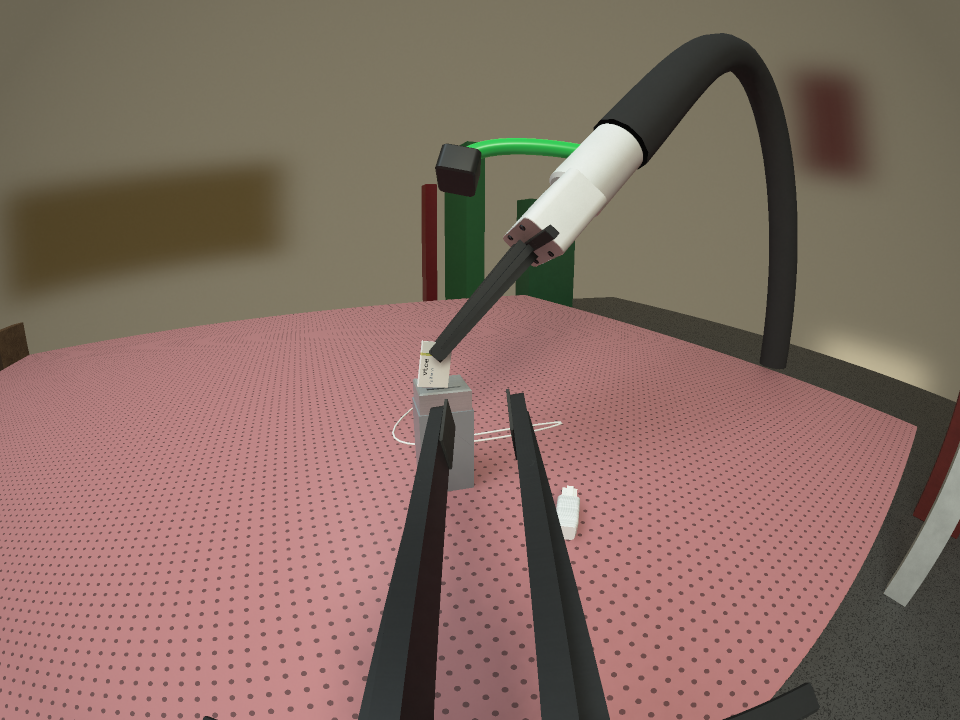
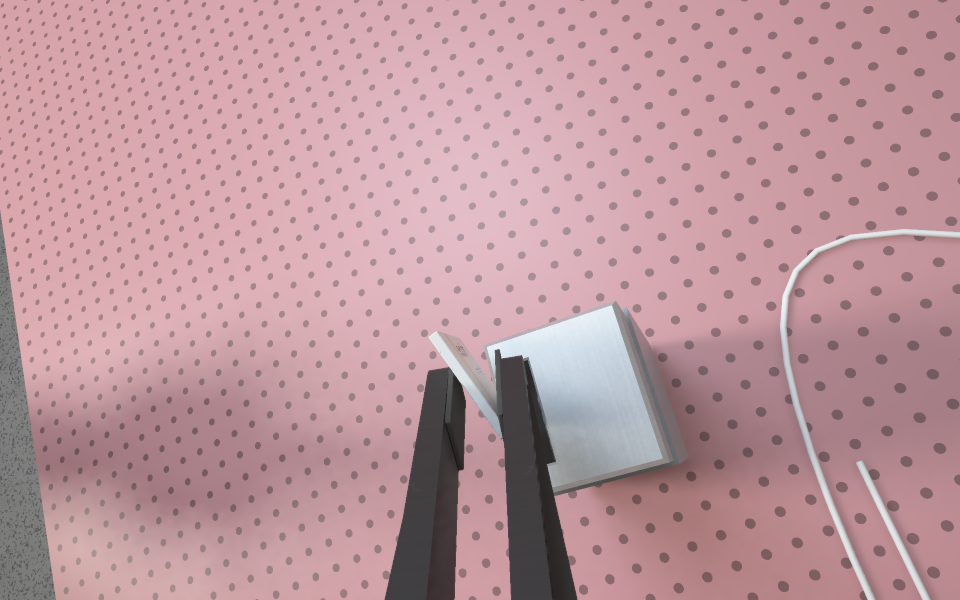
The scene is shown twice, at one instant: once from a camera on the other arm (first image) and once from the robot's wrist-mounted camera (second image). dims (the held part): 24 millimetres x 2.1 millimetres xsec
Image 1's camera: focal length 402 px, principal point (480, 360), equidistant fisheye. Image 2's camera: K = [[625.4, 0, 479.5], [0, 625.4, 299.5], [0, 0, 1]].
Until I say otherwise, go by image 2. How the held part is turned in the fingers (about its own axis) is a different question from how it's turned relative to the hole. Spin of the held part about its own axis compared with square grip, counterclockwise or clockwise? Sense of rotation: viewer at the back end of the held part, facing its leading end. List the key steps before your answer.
Across its leading end, its midline runs from (456, 340) to (514, 421)
Square in the fingers, that would run from (477, 331) to (493, 430)
So it's rolled about 27° counterclockwise
Final answer: Counterclockwise
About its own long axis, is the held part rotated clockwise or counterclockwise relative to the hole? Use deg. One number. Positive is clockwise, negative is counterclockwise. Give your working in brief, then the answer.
Across its leading end, its midline runs from (456, 340) to (514, 421)
Matched to the hole, that would run from (471, 333) to (499, 429)
So it's rolled about 19° counterclockwise
Final answer: -19
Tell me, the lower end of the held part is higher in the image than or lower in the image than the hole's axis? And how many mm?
Higher, 4.4 mm
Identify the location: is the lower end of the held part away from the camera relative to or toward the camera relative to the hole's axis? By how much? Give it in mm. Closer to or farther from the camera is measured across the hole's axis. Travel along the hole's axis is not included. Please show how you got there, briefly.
Image 2: leading end at (485, 380), hole at (534, 411)
Image 1: leading end at (432, 387), hole at (443, 387)
Let g be the gap along the axis, d the offset away from image 2's camera, and s the offset downward in image 2
s ≈ -4.4 mm
In image 2 it looks 13.0 mm out along the axis: 0.26 g + 0.96 d + 0.05 s = 13.0
In image 1 it looks 0.5 mm out along the axis: 0.93 g - 0.35 d - 0.11 s = 0.5
Solving: g = 4.7 mm, d = 12.5 mm
Final answer: Away, 12.5 mm
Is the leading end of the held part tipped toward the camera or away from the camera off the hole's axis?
Away
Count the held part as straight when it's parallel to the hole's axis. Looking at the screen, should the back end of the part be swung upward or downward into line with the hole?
upward
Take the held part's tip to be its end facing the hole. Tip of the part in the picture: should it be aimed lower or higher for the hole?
lower
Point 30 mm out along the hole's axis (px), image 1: (442, 348)
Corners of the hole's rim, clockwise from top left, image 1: (426, 388), (460, 385), (461, 386), (427, 390)
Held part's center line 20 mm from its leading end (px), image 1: (435, 359)
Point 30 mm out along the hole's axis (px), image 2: (495, 404)
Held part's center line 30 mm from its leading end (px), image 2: (469, 384)
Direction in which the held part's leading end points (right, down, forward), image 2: [0.11, 0.11, 0.99]
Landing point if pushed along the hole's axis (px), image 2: (491, 382)
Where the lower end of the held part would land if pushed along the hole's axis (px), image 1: (432, 393)
